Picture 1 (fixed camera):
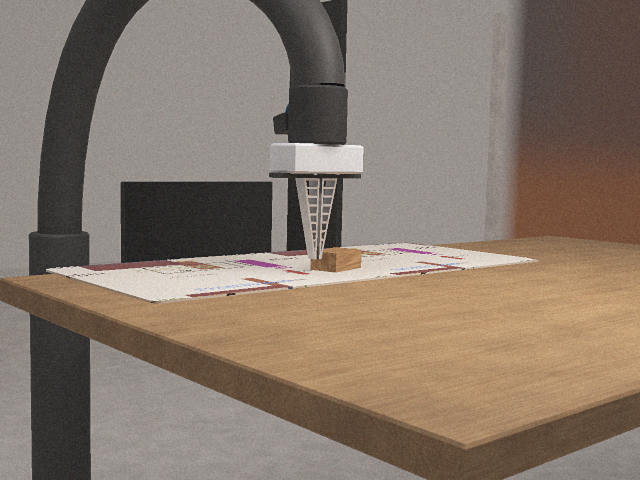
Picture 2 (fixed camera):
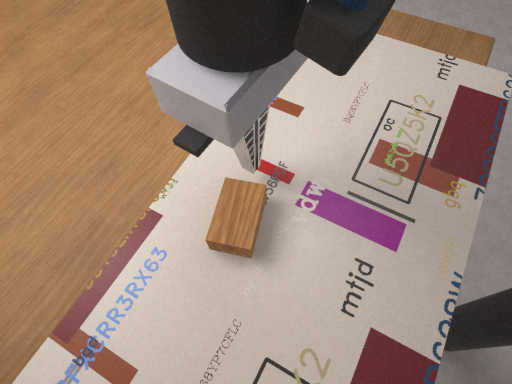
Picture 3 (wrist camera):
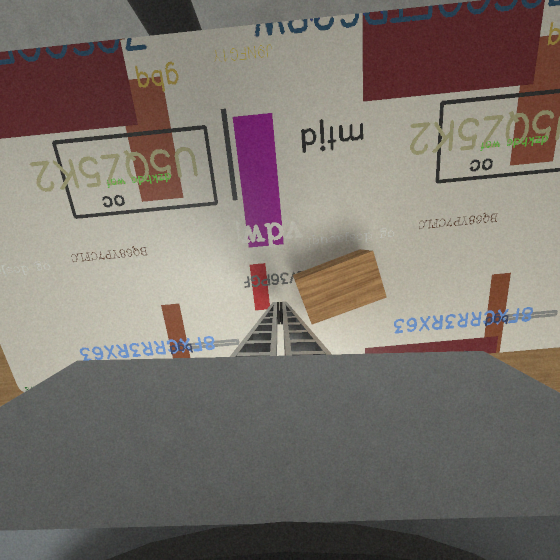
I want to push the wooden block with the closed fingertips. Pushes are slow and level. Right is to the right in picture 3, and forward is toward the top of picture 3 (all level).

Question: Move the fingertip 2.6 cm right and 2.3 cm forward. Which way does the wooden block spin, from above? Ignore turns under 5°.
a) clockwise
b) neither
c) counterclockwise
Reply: a

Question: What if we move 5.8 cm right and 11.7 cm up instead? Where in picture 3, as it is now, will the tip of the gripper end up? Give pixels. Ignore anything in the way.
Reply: (514, 471)

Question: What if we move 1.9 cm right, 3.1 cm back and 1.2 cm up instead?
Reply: (303, 351)
